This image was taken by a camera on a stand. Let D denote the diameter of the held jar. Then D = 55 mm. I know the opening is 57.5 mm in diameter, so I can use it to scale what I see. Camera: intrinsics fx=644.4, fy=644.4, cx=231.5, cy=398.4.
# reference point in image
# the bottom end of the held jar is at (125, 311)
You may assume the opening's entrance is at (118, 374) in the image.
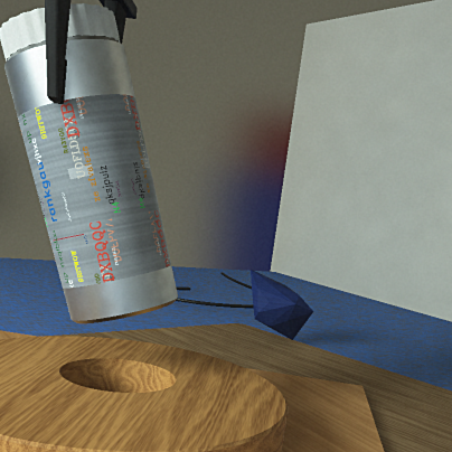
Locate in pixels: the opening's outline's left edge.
(59, 369)

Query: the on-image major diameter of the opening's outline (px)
117 px

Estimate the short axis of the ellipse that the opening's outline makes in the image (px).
33 px

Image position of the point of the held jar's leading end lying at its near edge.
(124, 317)

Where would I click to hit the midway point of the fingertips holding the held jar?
(79, 118)

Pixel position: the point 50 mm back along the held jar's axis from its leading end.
(101, 210)

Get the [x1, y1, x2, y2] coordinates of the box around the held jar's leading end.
[76, 299, 174, 323]

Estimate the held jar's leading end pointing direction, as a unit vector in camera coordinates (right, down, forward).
[0.19, 0.94, 0.28]

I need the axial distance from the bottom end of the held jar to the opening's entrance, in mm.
29.0 mm

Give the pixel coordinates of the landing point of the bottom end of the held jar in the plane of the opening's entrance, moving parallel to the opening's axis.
(121, 365)

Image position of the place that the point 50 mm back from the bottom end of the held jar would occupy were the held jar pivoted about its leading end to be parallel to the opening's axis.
(134, 209)

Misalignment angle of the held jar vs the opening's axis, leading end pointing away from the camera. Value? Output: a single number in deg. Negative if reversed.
-4.2

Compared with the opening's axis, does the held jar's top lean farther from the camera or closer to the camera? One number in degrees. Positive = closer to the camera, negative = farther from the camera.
-4.2

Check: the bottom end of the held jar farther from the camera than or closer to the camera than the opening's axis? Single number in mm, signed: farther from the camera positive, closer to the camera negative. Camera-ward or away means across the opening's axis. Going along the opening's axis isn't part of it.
+16.1

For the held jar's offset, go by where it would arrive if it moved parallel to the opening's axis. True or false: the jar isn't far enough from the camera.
False

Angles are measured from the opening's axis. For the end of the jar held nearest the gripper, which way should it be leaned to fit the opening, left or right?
right

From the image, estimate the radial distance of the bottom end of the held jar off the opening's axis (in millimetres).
16.1 mm
